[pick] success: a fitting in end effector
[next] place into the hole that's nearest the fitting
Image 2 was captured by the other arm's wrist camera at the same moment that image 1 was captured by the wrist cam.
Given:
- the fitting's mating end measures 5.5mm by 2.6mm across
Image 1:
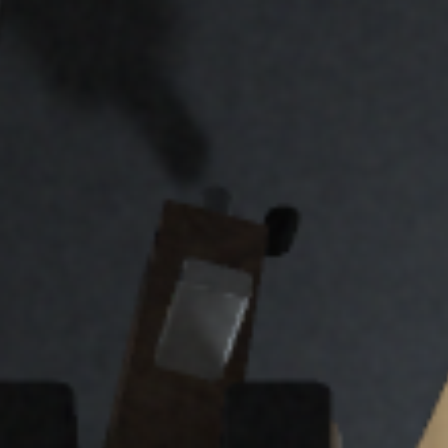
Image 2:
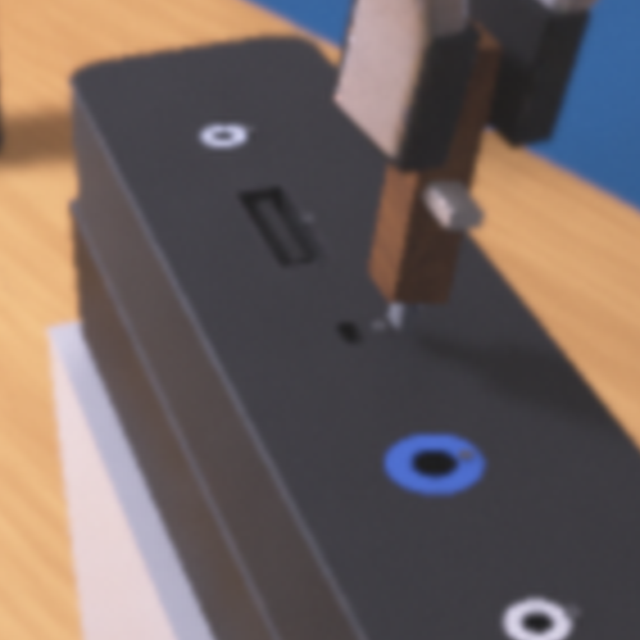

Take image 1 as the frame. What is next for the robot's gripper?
Swing the fitting's rear end 8 degrees right and 3 degrees away from the camera, pivoting on its tip. Shift the fitting 5.3 mm right and 4.6 mm away from the camera. Then slide it straight in.
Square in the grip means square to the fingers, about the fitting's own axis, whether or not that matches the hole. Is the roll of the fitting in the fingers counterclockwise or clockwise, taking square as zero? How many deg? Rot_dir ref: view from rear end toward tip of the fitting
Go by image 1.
Clockwise, 16 degrees
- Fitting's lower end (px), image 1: [212, 210]
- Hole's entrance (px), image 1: [278, 231]
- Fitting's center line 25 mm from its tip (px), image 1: [170, 426]
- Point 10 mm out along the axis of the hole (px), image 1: [285, 314]
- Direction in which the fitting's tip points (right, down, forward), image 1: [0.08, -0.59, 0.81]
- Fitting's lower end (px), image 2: [401, 322]
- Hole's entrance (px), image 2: [350, 332]
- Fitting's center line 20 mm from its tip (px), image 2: [426, 193]
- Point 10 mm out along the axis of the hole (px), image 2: [350, 270]
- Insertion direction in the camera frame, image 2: [-0.05, 0.75, 0.65]
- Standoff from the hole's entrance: 2.0 mm
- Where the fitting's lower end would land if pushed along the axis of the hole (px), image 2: [401, 334]
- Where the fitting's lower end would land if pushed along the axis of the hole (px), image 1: [211, 194]
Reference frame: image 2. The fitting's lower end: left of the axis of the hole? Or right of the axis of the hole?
Right
